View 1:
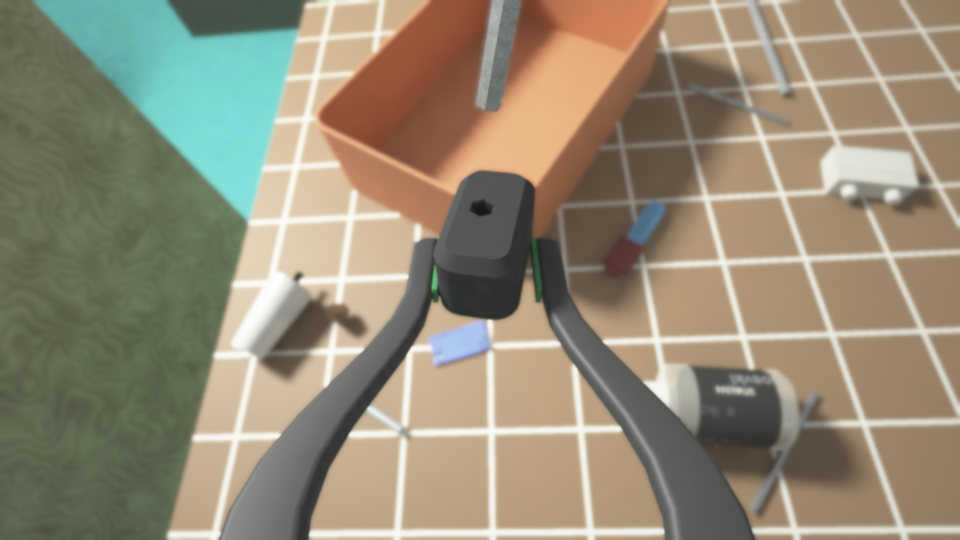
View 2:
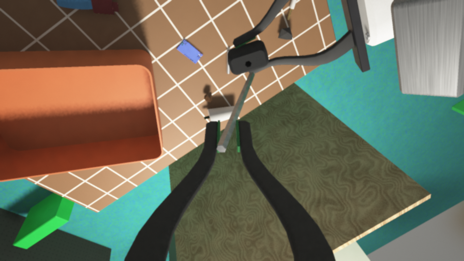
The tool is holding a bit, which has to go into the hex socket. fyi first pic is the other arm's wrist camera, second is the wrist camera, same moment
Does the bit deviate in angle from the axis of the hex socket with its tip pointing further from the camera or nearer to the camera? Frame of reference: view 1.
nearer

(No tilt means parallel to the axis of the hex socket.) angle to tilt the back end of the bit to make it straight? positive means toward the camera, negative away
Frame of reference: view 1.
+10°

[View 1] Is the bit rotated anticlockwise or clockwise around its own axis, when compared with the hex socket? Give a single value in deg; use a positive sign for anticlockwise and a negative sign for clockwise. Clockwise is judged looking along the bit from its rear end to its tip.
-5

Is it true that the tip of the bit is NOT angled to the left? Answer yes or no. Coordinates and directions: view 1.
no

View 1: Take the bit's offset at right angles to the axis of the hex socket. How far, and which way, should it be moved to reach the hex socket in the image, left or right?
1.6 mm left
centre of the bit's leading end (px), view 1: (488,107)
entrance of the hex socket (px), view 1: (482,207)
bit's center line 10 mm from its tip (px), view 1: (499,43)
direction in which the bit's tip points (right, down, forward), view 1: [-0.17, 0.78, 0.61]
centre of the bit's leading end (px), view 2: (251,74)
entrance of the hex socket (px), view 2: (248,64)
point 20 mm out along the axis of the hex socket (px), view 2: (250,75)
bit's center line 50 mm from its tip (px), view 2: (237,109)
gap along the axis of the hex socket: 23.2 mm
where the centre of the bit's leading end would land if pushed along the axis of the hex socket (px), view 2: (249,61)
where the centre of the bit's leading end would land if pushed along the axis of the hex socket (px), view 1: (490,212)

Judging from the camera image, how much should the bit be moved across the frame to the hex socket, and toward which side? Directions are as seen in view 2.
1.1 mm toward the left
